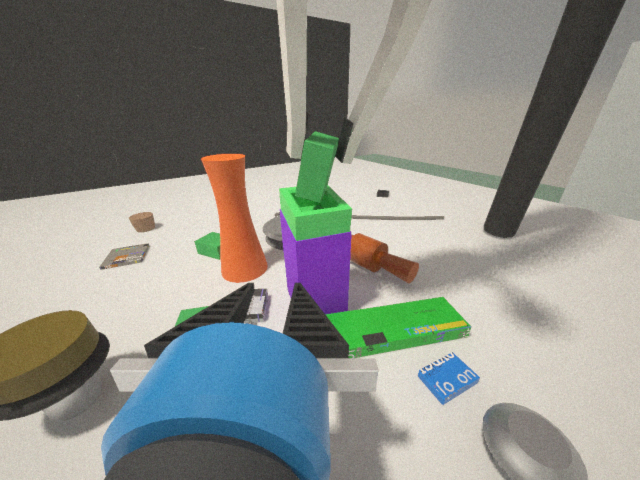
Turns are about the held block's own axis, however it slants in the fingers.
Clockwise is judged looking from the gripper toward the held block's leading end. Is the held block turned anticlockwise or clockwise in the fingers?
clockwise
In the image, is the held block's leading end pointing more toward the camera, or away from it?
away
